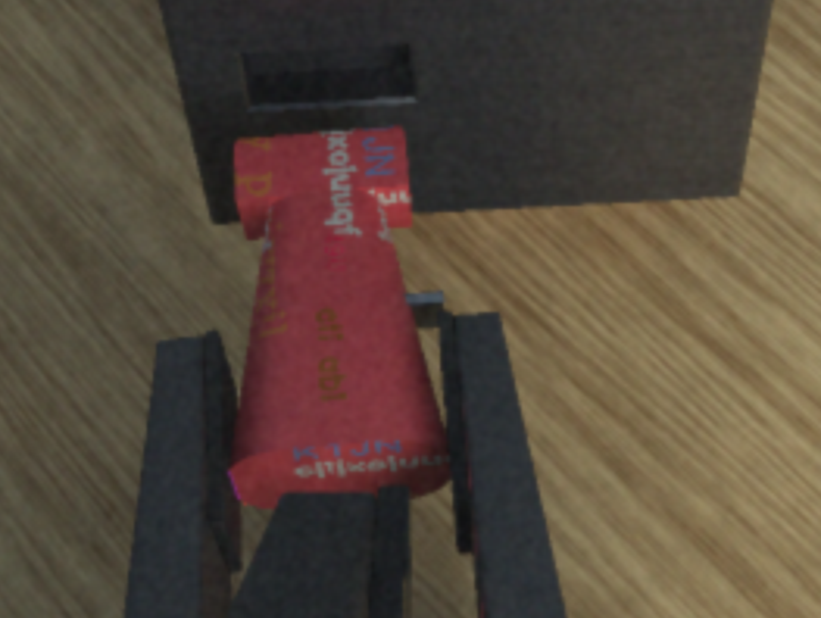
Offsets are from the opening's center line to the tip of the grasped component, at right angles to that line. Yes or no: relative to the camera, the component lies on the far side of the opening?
Yes
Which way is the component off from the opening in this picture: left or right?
left
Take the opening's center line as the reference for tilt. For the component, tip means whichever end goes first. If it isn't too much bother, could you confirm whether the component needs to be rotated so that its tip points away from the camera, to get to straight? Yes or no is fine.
Yes
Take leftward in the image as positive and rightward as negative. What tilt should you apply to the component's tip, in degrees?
-3°
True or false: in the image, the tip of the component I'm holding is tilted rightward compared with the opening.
False
